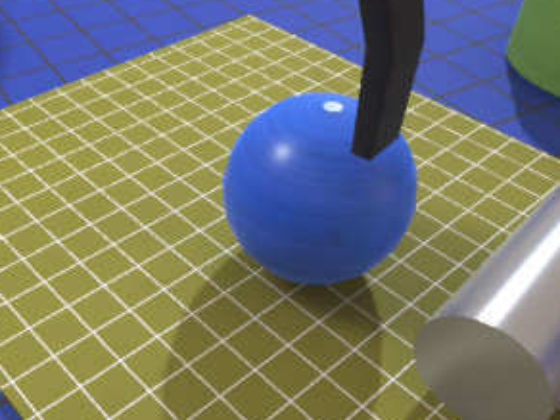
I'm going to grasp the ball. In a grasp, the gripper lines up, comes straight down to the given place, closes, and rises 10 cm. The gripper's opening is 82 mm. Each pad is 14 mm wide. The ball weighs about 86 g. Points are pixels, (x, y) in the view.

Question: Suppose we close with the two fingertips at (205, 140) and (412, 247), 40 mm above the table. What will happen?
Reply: It's held firmly, and lifts cleanly.
